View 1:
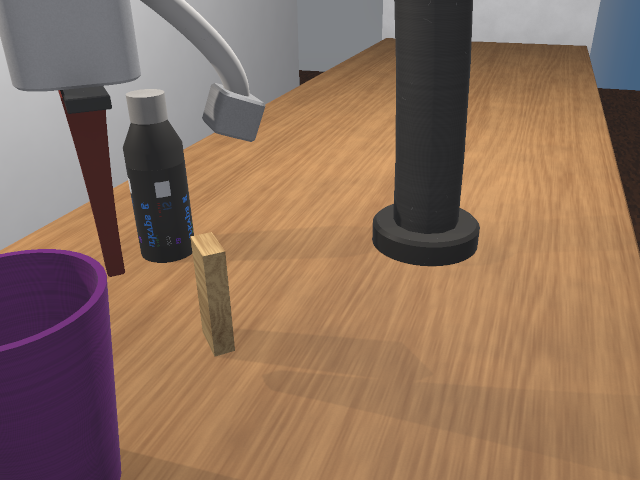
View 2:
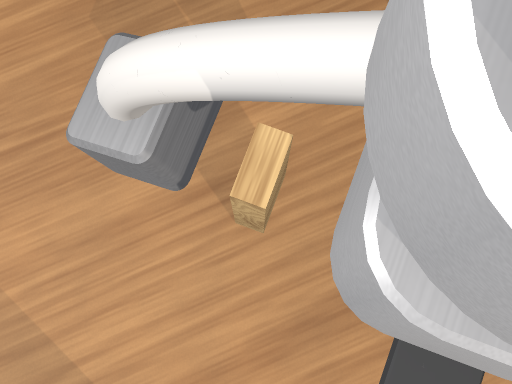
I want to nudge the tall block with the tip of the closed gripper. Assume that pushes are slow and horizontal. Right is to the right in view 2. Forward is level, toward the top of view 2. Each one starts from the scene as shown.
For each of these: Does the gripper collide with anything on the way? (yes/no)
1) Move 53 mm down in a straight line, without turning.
no
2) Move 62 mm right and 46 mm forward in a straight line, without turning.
yes
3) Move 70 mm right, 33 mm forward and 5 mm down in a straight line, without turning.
yes
